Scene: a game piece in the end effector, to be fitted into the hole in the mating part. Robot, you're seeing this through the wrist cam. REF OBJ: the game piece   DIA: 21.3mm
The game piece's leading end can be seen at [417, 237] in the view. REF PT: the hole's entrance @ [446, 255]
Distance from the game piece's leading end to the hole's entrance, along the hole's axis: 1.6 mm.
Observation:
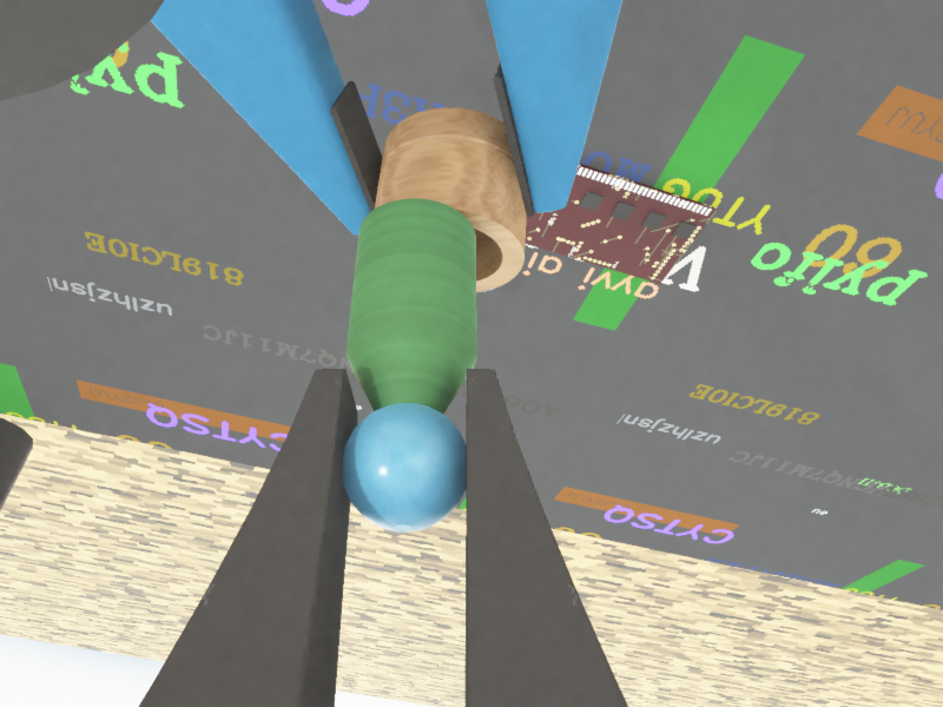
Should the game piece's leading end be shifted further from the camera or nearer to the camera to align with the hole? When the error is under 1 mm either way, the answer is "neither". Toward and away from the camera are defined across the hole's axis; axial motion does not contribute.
Further
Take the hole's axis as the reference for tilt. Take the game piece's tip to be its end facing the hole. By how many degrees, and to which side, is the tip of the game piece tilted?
3° to the left
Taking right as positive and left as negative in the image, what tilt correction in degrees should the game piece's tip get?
3°
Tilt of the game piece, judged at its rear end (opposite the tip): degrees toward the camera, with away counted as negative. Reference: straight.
8°
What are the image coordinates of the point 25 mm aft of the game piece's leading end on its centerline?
[412, 353]
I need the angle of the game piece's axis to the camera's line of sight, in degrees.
49
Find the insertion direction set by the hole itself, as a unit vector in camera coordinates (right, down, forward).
[0.07, -0.90, 0.42]
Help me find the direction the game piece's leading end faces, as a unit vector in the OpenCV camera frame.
[0.00, -0.85, 0.53]
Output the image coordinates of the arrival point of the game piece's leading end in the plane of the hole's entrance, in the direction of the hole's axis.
[418, 230]
